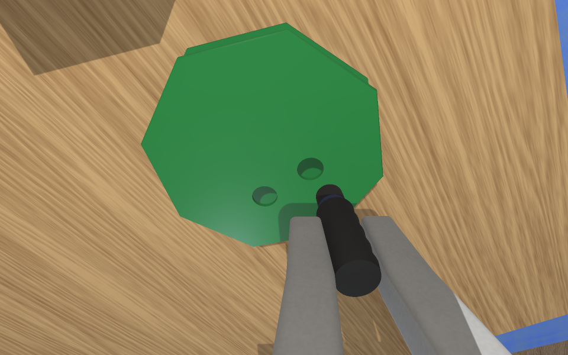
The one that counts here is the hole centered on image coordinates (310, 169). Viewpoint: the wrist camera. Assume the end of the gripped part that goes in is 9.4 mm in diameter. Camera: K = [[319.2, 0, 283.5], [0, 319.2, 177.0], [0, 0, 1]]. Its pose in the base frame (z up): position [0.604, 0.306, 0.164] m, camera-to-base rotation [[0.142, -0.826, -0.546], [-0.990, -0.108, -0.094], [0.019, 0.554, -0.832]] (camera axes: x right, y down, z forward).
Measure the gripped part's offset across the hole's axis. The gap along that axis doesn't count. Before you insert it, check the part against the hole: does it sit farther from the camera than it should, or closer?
Farther
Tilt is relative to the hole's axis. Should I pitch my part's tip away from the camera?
No.
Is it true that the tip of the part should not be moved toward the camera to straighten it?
No
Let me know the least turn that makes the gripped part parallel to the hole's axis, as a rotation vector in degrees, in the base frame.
[0, -9, 0]
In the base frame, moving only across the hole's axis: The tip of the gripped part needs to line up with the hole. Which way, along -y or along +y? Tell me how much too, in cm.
+y, 0.66 cm
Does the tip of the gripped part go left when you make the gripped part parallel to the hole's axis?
no
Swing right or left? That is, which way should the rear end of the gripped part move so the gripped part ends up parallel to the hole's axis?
left
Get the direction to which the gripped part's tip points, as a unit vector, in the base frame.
[-0.16, -0.01, -0.99]
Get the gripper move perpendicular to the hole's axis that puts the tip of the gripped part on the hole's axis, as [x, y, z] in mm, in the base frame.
[4.1, 6.6, 0.0]
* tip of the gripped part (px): (328, 195)
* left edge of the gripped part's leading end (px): (316, 198)
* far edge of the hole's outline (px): (312, 179)
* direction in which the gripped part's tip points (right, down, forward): [-0.03, -0.42, 0.91]
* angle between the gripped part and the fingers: 0.0°
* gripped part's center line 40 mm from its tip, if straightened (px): (350, 292)
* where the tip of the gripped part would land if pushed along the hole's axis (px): (325, 180)
